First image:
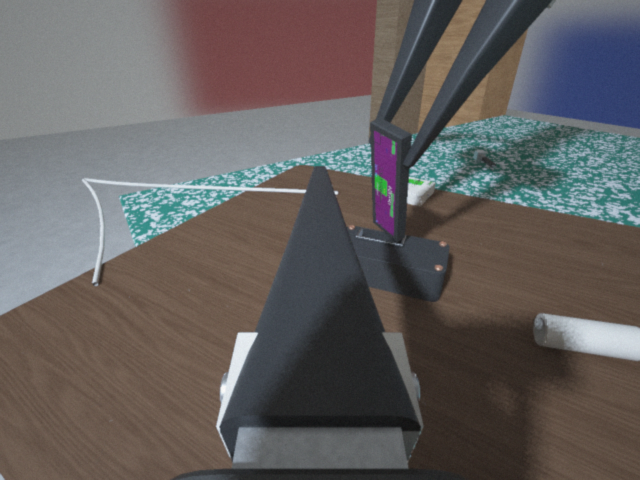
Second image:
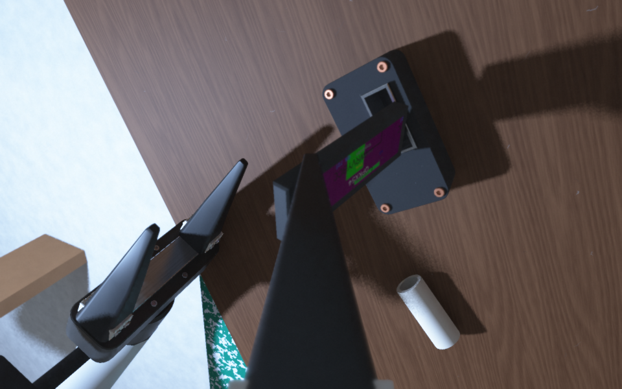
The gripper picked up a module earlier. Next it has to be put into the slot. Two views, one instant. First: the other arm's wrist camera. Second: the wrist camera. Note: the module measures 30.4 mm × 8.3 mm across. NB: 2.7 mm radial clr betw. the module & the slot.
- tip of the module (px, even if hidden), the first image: (388, 230)
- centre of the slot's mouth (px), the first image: (381, 235)
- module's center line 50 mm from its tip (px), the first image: (389, 182)
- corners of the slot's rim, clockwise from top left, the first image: (362, 228), (404, 235), (400, 243), (358, 235)
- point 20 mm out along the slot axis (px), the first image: (383, 214)
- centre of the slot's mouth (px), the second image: (388, 122)
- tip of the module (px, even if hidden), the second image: (398, 128)
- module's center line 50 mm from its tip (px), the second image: (344, 168)
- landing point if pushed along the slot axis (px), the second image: (399, 126)
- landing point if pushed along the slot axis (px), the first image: (388, 233)
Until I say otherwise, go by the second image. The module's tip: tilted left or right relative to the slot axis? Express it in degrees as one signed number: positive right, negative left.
14.9
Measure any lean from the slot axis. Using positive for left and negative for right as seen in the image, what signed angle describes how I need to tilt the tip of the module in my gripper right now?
14.9°
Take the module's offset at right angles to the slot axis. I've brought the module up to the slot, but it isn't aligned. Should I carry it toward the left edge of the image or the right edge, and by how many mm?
The left edge, 7 mm
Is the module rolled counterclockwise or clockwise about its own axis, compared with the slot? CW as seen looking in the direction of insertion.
clockwise
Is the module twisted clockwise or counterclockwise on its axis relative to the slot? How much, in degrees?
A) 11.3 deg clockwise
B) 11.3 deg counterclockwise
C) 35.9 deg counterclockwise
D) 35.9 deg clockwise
D
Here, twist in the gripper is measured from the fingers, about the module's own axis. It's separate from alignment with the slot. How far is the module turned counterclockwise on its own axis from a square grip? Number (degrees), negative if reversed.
0.0
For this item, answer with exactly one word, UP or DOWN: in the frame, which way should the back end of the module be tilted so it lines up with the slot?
UP
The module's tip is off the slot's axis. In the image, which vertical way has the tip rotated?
Up
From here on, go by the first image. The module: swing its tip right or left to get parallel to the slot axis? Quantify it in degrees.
left, 3.7 deg
